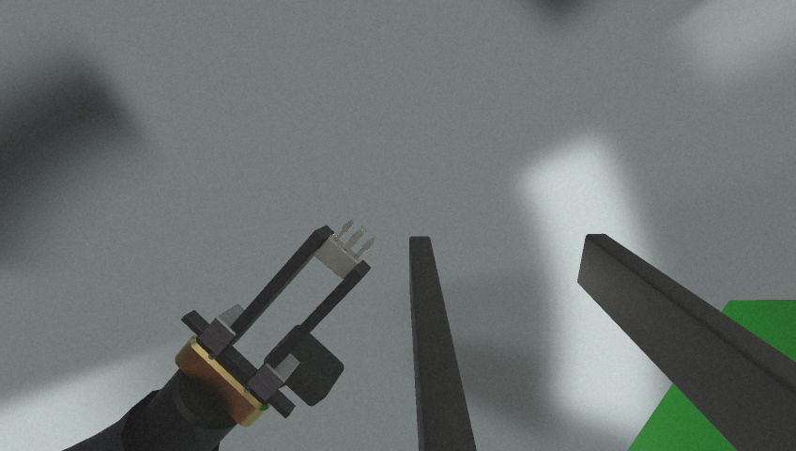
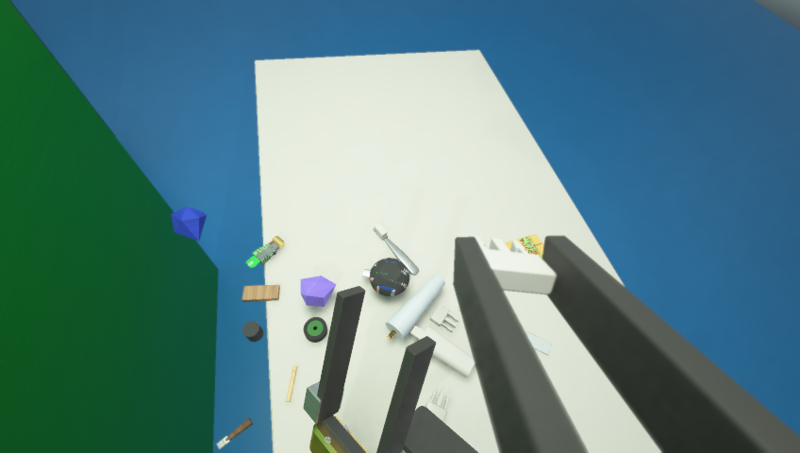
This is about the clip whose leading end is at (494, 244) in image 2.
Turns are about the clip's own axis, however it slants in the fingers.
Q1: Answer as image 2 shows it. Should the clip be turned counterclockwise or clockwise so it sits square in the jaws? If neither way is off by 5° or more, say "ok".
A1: Counterclockwise

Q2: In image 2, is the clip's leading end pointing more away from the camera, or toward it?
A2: Away
